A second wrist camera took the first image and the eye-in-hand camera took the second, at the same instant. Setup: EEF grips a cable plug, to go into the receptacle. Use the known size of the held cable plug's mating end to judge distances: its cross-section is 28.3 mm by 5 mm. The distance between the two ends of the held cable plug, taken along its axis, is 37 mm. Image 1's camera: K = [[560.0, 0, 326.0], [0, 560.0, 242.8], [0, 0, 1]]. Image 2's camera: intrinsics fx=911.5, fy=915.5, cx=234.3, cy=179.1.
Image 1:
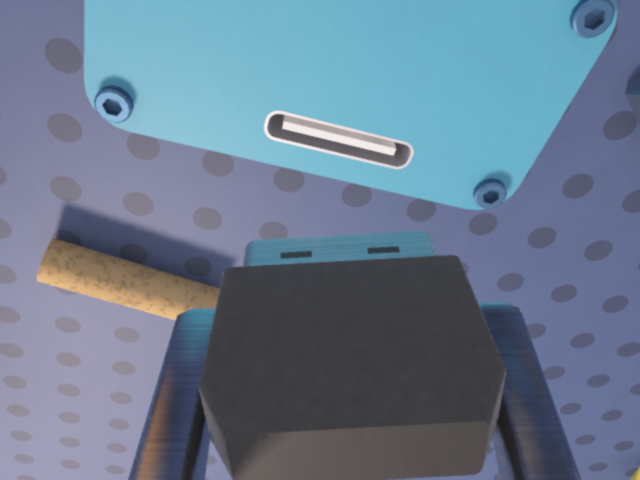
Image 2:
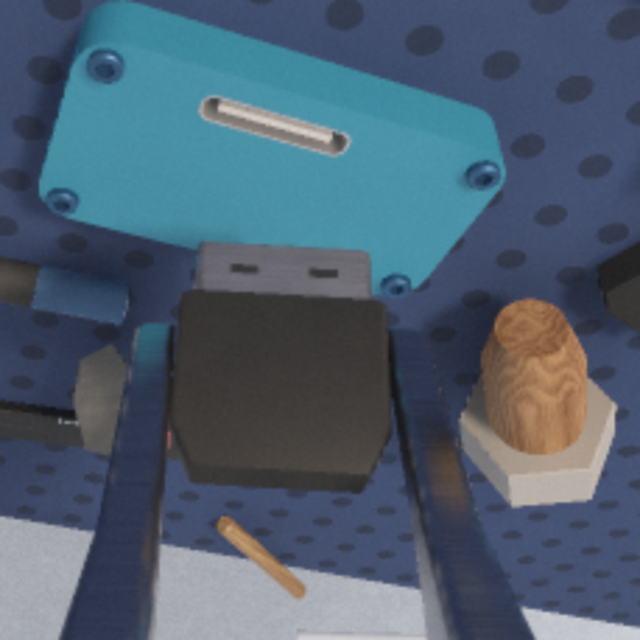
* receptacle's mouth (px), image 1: (340, 140)
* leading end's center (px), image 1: (338, 248)
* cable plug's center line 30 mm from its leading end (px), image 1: (352, 400)
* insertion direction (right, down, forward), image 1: [-0.01, -0.65, 0.76]
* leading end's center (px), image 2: (283, 253)
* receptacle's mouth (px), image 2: (275, 126)
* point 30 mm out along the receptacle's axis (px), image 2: (276, 249)
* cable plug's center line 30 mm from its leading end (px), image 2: (278, 431)
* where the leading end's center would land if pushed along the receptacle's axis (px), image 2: (282, 124)
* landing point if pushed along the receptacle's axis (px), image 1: (333, 143)
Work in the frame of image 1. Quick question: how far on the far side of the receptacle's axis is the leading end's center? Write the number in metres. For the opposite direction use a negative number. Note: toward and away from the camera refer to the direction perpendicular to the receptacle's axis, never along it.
0.000
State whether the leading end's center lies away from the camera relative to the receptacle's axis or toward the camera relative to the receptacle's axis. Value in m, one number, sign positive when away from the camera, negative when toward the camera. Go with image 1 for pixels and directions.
0.000
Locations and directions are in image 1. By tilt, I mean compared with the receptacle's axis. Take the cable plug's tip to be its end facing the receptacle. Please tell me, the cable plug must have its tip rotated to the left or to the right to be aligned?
To the right.
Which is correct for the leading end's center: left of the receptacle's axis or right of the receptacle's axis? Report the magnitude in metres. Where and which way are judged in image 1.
left, 0.001 m
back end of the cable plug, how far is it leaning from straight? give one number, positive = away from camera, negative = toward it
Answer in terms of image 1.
-8°
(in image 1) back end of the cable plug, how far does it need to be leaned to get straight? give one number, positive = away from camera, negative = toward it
+8°
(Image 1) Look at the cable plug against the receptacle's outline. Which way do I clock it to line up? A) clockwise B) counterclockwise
A
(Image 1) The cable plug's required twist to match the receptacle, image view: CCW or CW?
CW
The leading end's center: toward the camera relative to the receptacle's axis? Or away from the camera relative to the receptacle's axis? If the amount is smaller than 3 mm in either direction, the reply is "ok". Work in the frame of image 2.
ok
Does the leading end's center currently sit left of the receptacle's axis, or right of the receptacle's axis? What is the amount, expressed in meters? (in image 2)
right, 0.001 m
